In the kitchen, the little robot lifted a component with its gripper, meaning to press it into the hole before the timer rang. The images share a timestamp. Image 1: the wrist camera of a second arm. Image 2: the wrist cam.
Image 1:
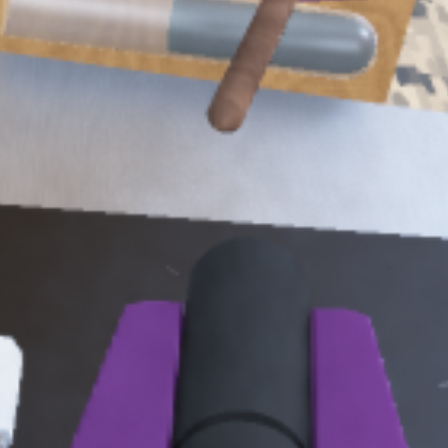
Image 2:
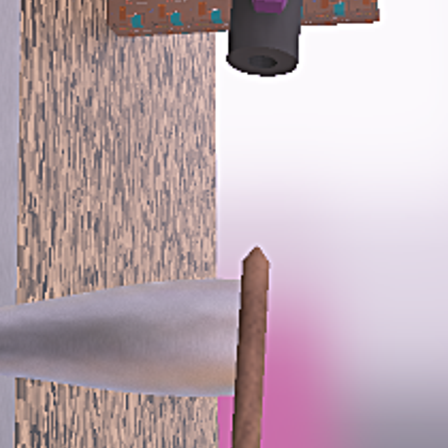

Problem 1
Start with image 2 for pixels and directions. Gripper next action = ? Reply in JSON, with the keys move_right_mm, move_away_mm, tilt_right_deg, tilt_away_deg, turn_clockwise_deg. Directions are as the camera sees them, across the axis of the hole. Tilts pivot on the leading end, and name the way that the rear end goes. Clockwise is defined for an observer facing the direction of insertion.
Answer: {"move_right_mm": -1.7, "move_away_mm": -4.2, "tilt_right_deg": -1, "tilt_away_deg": 10, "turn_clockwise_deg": 0}
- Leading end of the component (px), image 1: (220, 126)
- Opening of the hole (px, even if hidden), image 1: (248, 291)
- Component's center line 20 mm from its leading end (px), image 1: (254, 52)
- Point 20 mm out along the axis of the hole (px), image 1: (252, 190)
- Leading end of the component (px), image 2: (256, 247)
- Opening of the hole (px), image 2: (262, 62)
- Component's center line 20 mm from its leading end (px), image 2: (250, 362)
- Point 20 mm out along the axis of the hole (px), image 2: (252, 173)
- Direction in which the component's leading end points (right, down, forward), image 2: [0.06, -0.90, 0.44]
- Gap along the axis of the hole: 3.14 cm
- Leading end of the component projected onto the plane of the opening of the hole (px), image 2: (270, 72)
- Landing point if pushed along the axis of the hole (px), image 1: (207, 274)
